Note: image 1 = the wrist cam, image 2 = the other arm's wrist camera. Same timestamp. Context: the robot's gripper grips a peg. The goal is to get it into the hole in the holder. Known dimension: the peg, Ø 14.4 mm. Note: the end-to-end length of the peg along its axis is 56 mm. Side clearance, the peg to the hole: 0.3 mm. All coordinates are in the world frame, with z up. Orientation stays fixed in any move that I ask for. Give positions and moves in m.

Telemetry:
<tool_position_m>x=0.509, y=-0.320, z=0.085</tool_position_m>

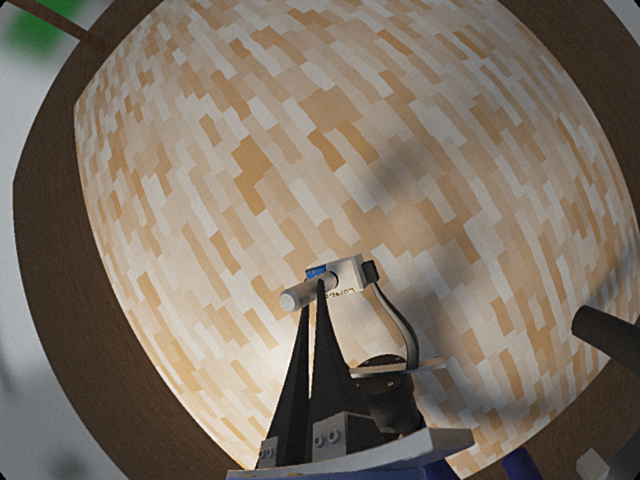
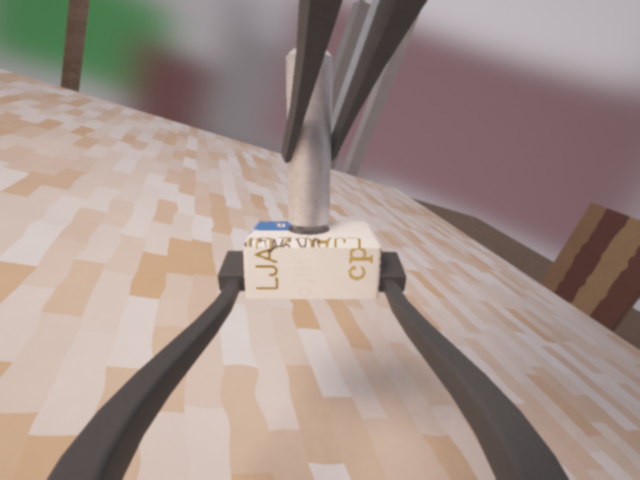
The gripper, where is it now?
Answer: x=0.509, y=-0.320, z=0.085

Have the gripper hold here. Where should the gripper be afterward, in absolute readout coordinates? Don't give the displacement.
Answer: x=0.509, y=-0.320, z=0.085
